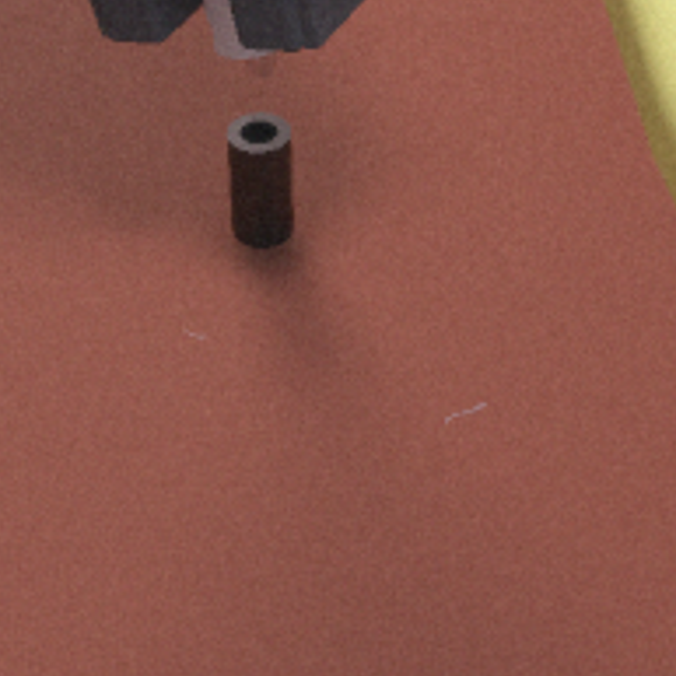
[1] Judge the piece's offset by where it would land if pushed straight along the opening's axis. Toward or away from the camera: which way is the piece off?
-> Toward the camera

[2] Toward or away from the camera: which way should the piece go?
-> Away from the camera

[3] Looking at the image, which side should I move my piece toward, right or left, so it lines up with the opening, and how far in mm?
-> Left, 1 mm

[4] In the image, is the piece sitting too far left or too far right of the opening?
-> Right

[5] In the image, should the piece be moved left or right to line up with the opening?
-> Left
